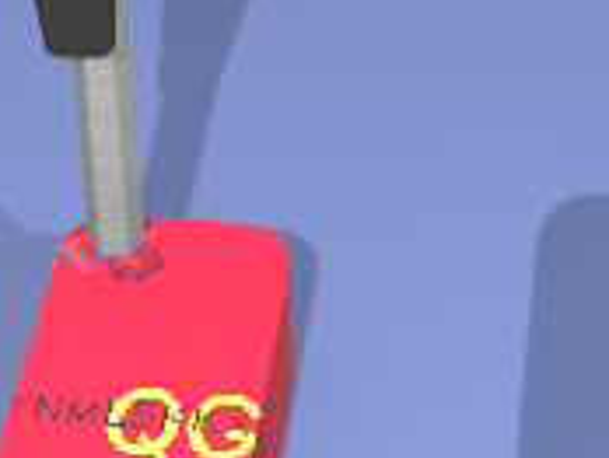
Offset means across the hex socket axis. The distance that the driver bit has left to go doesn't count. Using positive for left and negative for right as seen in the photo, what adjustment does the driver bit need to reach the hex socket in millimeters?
-2 mm
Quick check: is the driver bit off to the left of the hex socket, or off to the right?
It's off to the left.
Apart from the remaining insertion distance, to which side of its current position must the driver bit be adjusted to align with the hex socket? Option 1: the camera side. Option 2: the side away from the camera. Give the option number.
1
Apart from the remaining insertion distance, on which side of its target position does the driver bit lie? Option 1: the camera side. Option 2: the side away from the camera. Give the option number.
2
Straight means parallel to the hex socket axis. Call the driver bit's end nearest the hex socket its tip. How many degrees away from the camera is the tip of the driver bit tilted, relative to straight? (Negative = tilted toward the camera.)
-4°
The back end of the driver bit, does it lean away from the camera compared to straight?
Yes
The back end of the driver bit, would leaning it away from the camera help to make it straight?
No
